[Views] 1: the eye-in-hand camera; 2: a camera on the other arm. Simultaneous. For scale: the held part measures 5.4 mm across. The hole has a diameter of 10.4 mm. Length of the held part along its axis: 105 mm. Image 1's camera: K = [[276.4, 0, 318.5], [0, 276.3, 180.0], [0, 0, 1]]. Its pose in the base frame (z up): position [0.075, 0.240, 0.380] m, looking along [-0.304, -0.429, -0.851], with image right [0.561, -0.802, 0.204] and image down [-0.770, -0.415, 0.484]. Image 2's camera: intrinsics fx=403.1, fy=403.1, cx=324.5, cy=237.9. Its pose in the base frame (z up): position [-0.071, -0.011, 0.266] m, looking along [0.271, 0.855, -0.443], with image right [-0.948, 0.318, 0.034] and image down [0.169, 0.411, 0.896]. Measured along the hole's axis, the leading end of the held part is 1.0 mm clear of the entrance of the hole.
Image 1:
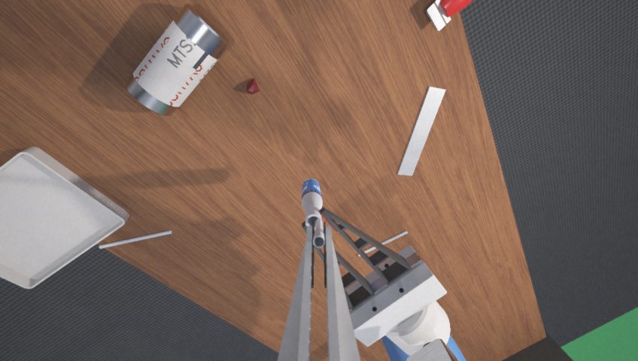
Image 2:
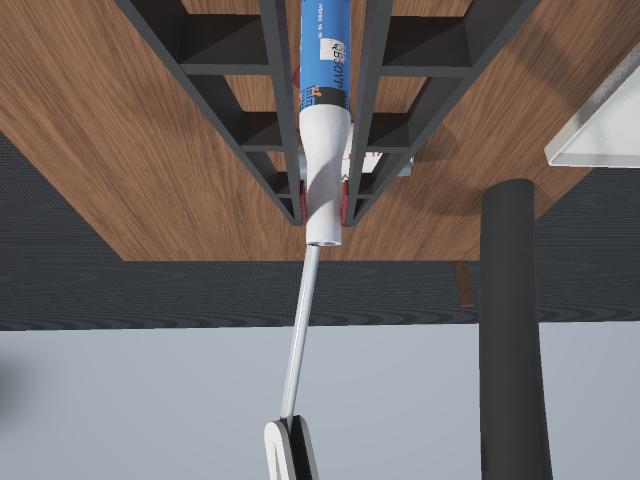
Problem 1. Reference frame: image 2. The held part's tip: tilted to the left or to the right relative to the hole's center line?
Right
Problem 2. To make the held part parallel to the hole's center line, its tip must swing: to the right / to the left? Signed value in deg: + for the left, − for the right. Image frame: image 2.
8
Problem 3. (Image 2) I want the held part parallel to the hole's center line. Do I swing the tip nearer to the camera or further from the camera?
Further
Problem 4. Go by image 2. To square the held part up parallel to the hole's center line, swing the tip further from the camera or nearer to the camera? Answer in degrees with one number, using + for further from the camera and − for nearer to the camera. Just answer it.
16
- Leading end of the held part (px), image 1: (319, 221)
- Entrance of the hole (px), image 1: (313, 222)
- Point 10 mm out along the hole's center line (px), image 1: (314, 226)
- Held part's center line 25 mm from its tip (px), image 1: (319, 224)
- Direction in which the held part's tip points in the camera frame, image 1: [0.00, 0.06, 1.00]
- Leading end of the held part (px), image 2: (313, 245)
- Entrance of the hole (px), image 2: (323, 243)
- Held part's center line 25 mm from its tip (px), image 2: (304, 305)
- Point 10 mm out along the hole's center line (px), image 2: (323, 268)
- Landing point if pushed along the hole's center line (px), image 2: (313, 242)
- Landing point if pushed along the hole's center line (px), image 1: (318, 221)
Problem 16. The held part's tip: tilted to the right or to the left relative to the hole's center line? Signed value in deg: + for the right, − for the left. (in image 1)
1
